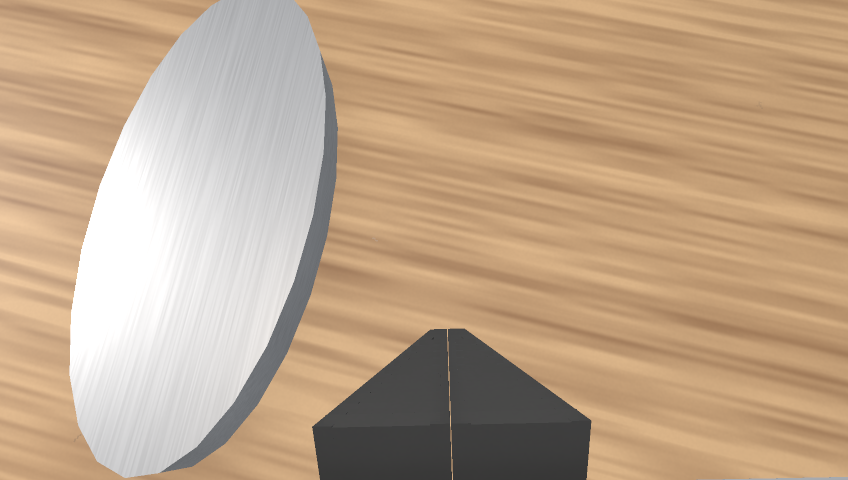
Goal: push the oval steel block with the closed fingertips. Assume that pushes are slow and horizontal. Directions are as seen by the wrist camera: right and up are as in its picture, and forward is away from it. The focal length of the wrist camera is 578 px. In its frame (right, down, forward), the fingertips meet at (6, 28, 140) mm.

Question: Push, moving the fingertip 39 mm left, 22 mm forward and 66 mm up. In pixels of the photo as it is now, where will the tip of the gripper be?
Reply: (304, 101)

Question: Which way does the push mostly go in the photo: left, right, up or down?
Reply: up

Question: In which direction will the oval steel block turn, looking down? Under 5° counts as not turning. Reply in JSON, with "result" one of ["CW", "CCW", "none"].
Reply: {"result": "CCW"}

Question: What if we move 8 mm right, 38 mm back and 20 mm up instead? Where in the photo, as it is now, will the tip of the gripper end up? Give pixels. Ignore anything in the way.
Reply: (503, 281)

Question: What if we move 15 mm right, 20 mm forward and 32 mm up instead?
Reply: (499, 225)
